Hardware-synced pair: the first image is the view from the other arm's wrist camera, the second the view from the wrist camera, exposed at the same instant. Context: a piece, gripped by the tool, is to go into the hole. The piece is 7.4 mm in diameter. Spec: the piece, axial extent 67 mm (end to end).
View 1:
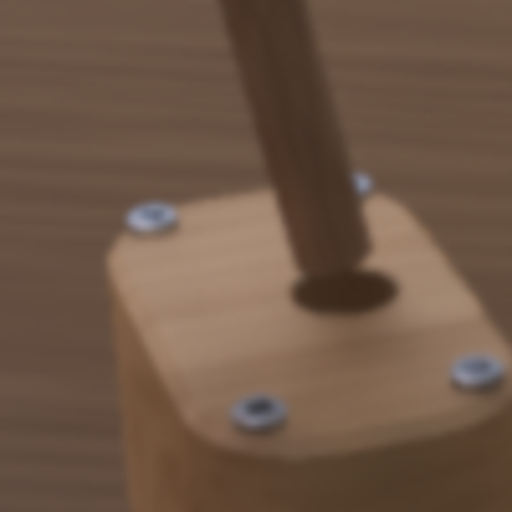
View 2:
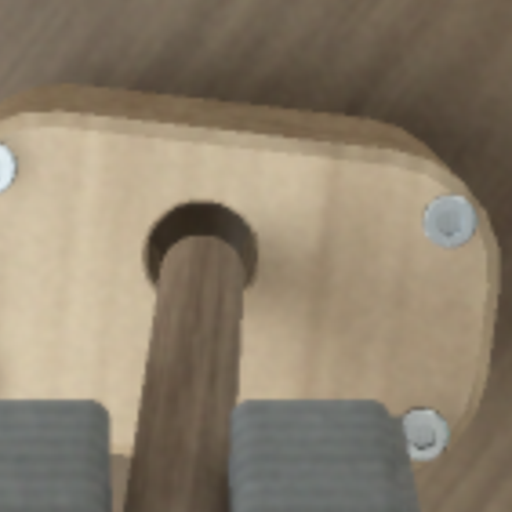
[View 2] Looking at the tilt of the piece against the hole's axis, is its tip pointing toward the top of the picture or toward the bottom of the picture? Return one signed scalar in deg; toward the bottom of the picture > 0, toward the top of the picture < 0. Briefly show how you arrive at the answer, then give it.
Tip at [202, 274]
30 mm back along its center line: [187, 426]
If it were straight, that would be at [208, 352]
The difference has a component of 76.0 px toward the bottom of the picture
At about 13.45 px/mm, that's 76.0 / 13.45 = 5.7 mm
Its tail end leans asin(5.7 / 30) = 11° that way, so its tip points toward the top of the picture
Final answer: -11
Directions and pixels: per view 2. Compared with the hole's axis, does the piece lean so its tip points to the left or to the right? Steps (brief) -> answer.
Tip at [202, 274]
30 mm back along its center line: [187, 426]
If it were straight, that would be at [208, 352]
The difference has a component of 21.3 px to the left
At about 13.7 px/mm, that's 21.3 / 13.7 = 1.6 mm
Its tail end leans asin(1.6 / 30) = 3° that way, so its tip points to the right
Final answer: Right
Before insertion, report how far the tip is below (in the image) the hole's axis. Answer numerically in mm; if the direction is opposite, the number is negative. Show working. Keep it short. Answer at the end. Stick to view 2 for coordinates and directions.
Tip at [202, 274], hole at [201, 256]
Gap along the axis ≈ 3.7 mm
Pushed straight in, it lands at [201, 266]
Its miss has a component of 10.3 px toward the bottom of the picture
Scale that way ≈ 11.1 px/mm
Offset = 10.3 / 11.1 = 0.9 mm
Final answer: 0.9
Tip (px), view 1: [334, 255]
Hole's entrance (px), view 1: [345, 289]
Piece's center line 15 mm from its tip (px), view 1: [293, 111]
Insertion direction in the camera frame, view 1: [0.00, 0.91, 0.41]
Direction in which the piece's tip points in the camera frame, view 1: [0.19, 0.88, 0.45]
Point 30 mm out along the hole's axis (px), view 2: [207, 328]
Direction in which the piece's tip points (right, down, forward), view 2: [0.05, -0.28, 0.96]
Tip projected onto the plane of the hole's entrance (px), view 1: [336, 291]
